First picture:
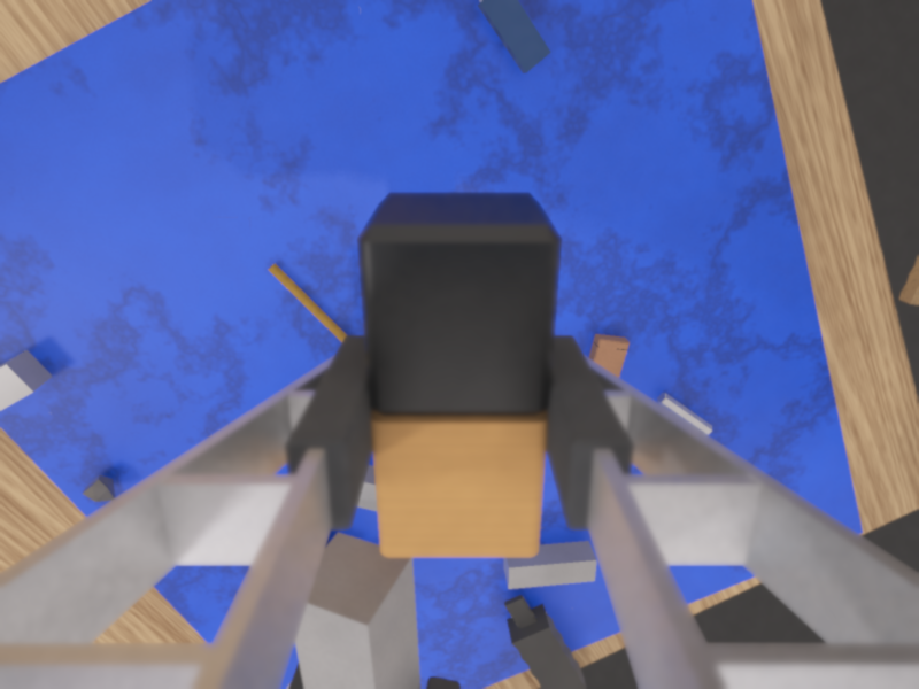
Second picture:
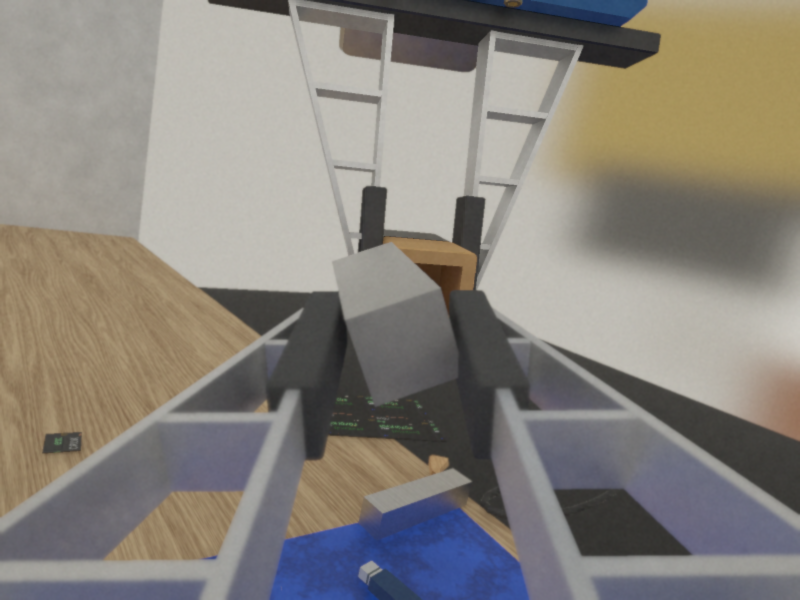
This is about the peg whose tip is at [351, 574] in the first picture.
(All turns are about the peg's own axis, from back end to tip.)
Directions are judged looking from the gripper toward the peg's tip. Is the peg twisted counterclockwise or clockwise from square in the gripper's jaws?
Counterclockwise

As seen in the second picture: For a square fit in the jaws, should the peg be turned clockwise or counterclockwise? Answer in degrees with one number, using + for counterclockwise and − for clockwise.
-16
